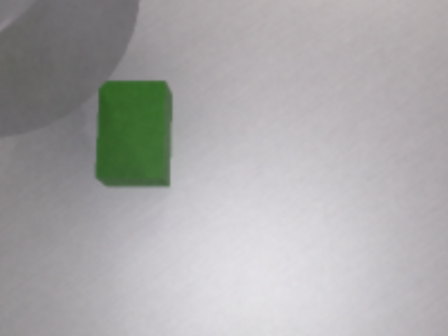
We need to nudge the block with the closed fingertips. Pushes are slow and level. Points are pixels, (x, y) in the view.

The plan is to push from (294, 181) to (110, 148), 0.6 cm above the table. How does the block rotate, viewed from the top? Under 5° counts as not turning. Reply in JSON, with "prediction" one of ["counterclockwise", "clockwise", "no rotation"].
{"prediction": "clockwise"}
